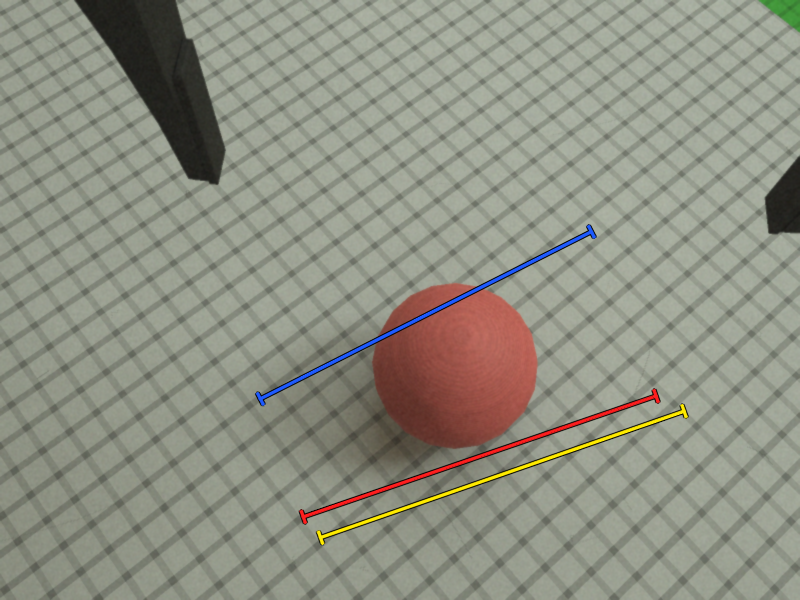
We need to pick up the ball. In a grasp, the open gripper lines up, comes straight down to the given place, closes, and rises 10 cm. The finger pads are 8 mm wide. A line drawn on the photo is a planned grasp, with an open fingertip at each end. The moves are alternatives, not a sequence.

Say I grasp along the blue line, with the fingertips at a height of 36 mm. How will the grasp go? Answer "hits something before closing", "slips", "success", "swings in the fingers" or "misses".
slips

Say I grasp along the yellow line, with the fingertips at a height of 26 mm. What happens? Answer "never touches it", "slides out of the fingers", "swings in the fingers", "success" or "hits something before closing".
never touches it
